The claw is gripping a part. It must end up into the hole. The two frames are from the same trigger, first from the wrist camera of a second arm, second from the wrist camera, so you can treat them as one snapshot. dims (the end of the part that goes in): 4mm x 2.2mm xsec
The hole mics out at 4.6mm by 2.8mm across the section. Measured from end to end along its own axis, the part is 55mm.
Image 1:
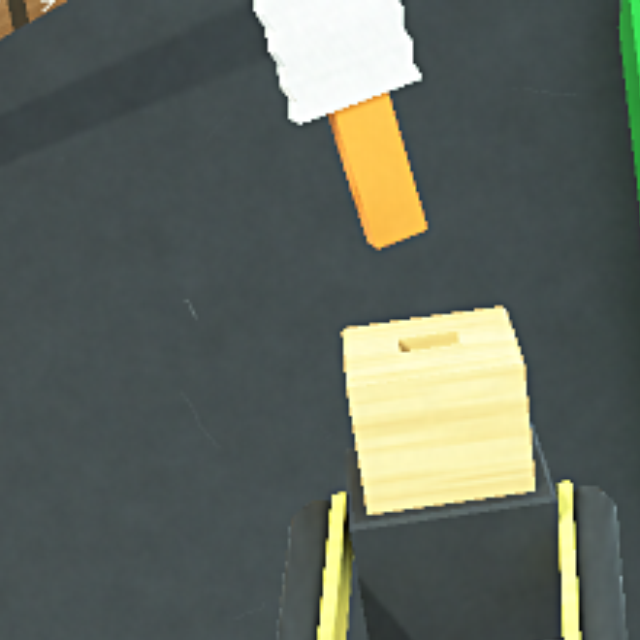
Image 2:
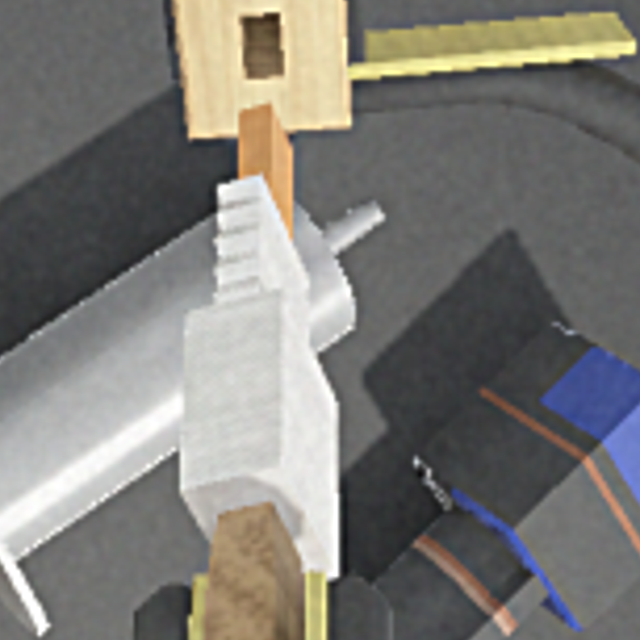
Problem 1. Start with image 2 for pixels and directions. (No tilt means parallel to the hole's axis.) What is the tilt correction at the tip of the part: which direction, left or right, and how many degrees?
Left, 2°

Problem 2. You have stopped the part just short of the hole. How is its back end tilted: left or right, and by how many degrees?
Left, 2°

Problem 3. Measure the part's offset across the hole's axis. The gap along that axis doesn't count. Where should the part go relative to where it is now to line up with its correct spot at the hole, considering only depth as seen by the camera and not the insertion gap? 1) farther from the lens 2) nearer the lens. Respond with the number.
2

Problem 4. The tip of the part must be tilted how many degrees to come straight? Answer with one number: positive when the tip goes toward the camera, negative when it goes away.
-9°

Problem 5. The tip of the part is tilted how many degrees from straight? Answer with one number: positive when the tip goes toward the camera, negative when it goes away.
+9°

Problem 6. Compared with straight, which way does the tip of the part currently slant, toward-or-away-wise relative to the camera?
Toward the camera

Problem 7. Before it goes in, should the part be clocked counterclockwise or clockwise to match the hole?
clockwise

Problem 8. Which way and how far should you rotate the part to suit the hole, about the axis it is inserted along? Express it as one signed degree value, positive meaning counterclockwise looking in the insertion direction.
-15°
